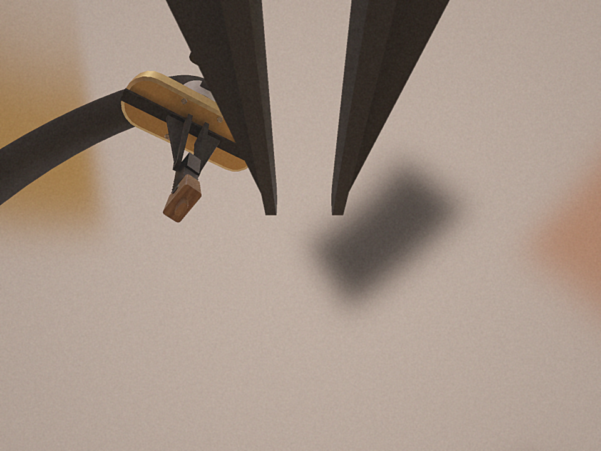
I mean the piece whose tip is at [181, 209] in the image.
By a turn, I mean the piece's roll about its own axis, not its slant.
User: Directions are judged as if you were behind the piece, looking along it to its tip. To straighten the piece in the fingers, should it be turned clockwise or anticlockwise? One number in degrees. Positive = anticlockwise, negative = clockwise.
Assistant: -11

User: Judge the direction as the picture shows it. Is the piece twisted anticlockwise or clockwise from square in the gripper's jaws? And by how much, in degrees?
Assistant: Clockwise, 11°
